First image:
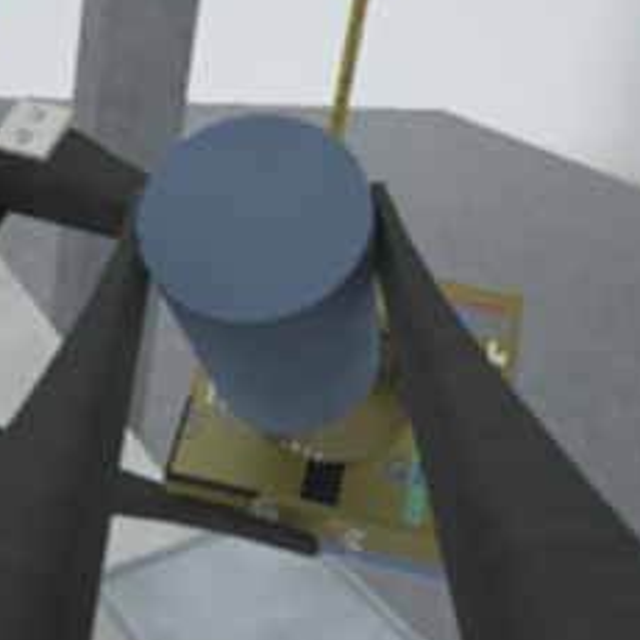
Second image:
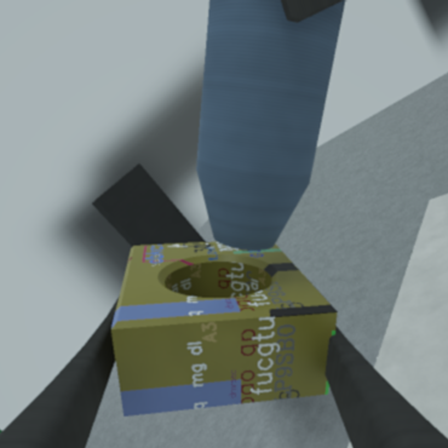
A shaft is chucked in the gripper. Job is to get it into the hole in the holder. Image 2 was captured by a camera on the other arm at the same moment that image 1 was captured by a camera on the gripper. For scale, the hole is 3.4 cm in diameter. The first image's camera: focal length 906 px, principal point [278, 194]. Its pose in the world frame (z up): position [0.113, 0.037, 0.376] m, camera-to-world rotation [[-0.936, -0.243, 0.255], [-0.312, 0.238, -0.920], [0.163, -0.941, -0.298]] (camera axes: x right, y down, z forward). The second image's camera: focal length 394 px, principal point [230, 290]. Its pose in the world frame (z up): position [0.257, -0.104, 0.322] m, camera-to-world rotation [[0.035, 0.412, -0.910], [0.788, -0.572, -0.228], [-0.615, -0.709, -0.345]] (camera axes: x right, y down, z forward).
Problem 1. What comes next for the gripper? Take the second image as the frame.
Swing the shaft's tail end 7° left, pivoting on its tip. Shift the shaft 7.9 mm left and 3.7 mm away from the camera. Then push it straight in.
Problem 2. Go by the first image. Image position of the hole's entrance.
[333, 379]
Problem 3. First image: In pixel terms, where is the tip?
[302, 381]
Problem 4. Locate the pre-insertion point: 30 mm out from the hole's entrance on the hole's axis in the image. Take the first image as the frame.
[334, 308]
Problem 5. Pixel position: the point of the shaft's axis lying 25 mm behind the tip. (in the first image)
[288, 333]
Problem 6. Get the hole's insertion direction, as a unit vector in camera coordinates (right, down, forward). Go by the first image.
[0.05, 0.60, 0.80]
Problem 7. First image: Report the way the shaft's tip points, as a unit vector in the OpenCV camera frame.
[0.12, 0.51, 0.85]
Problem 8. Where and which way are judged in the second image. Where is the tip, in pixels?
[244, 239]
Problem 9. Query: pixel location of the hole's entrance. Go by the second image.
[218, 273]
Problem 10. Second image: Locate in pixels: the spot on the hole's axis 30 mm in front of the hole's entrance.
[216, 175]
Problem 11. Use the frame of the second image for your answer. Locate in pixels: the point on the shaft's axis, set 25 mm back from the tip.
[256, 151]
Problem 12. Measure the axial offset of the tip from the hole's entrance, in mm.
11.9
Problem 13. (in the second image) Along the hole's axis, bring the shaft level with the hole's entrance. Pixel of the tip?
[243, 277]
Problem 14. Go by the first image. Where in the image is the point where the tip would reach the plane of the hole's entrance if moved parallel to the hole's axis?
[303, 406]
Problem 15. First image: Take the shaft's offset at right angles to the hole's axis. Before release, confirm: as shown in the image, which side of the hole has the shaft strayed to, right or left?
Left
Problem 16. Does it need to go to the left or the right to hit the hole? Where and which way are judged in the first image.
right
